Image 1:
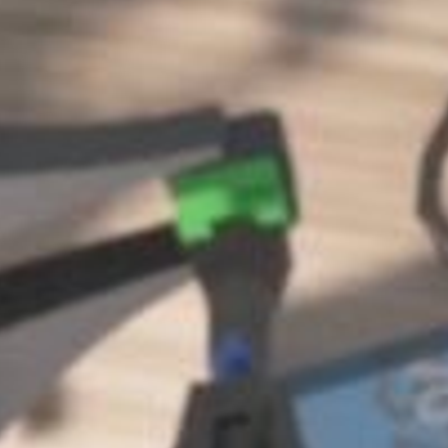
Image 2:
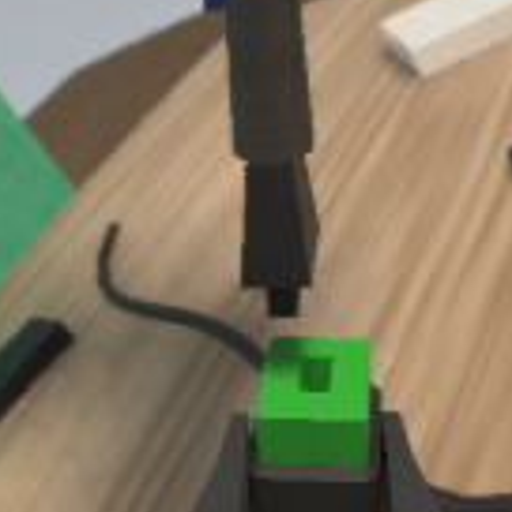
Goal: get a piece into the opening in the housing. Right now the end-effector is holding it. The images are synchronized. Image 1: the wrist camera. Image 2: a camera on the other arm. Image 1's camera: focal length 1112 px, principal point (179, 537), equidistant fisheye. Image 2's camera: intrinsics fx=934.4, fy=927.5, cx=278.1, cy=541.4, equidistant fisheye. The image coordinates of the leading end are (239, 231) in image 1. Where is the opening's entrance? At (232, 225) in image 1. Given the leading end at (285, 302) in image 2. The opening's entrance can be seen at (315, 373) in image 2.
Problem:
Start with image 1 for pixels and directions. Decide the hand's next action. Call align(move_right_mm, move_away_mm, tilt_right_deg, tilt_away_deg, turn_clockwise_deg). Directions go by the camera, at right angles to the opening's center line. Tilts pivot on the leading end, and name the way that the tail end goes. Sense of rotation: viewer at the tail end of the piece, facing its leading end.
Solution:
align(-1.2, 3.8, -1, 2, 0)
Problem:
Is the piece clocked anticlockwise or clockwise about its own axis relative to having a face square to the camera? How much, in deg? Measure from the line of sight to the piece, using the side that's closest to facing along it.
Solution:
Can't tell exactly from this view: somewhere between 8° clockwise and 20° anticlockwise. A closer look or another angle would help.
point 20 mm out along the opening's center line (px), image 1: (229, 298)
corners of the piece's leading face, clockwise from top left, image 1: (214, 226), (260, 216), (265, 236), (219, 245)
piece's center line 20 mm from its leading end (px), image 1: (239, 306)
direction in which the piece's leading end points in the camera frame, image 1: [0.04, -0.70, 0.71]
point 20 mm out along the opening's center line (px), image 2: (311, 221)
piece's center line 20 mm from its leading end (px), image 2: (273, 138)
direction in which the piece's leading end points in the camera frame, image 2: [0.07, 0.70, 0.71]
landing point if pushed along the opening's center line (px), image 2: (288, 362)
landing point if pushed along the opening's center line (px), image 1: (240, 203)
